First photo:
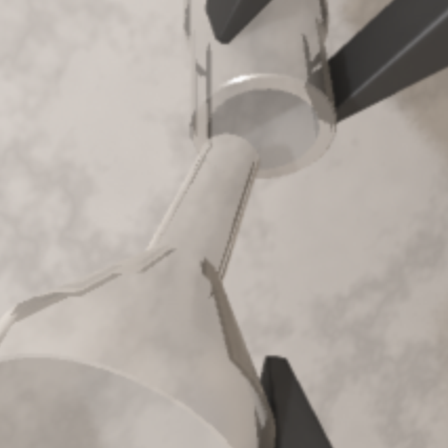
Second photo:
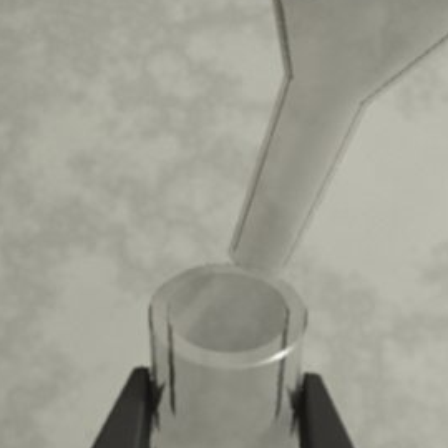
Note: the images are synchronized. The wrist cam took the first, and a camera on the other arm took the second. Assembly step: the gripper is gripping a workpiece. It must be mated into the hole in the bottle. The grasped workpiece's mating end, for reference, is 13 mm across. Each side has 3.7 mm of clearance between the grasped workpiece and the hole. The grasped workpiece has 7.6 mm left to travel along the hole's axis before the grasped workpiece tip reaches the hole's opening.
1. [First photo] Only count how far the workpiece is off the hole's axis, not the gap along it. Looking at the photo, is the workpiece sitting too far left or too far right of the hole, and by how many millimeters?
Too far left, 5.9 mm

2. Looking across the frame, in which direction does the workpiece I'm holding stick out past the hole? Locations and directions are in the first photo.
To the left.

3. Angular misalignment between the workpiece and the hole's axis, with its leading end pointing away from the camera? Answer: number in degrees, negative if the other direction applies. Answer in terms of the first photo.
8.6

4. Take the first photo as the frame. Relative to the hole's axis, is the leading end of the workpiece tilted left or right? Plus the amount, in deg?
Right, 15.6 degrees
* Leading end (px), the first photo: [230, 157]
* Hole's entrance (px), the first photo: [262, 130]
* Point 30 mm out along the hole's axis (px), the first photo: [271, 260]
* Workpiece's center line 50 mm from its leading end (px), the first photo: [138, 373]
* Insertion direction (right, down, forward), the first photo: [0.06, -0.72, 0.69]
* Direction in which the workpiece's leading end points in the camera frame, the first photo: [0.35, -0.60, 0.72]
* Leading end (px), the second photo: [257, 260]
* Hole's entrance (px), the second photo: [227, 309]
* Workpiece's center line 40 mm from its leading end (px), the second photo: [352, 25]
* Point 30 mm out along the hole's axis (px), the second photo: [232, 150]
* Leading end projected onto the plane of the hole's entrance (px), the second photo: [256, 296]
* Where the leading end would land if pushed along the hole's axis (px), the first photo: [229, 128]

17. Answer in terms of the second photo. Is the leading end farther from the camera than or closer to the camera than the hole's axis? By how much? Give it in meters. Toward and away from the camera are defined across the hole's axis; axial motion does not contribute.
Farther, 0.0039 m

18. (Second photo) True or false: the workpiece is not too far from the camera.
False

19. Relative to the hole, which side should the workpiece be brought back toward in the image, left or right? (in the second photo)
Left
